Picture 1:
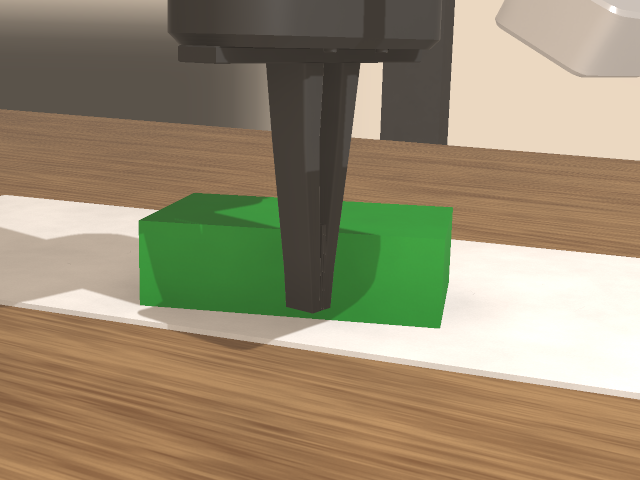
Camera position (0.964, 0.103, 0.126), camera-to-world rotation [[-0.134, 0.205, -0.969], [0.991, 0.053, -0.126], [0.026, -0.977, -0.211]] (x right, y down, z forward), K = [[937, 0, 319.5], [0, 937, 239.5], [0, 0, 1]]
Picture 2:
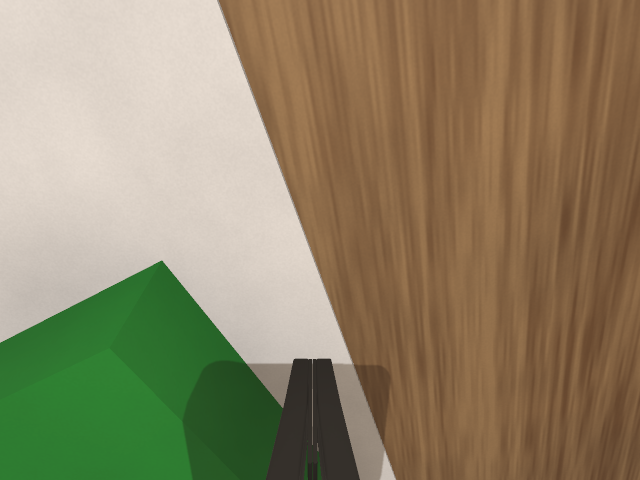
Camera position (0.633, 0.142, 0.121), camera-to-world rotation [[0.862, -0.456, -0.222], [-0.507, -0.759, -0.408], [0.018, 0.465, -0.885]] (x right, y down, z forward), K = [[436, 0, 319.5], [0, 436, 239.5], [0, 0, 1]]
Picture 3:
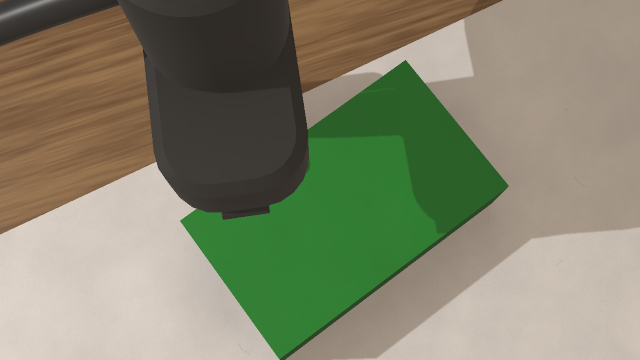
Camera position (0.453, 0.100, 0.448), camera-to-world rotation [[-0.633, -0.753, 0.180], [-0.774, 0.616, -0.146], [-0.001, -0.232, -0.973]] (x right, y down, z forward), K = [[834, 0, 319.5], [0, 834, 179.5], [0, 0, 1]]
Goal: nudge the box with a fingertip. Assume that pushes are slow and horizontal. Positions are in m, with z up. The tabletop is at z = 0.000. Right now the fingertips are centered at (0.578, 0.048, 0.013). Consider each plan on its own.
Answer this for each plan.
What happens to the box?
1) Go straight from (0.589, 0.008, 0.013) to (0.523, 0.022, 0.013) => It slides, and turns clockwise by about 15° (seen from above).
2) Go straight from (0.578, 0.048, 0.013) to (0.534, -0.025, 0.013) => It slides, and turns clockwise by about 15° (seen from above).
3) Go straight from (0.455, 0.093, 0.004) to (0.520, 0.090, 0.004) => It slides, and turns clockwise by about 35° (seen from above).
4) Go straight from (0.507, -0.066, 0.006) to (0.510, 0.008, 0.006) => It slides along with almost no turn.
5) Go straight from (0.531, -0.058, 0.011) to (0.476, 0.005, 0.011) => It slides, and turns clockwise by about 30° (seen from above).
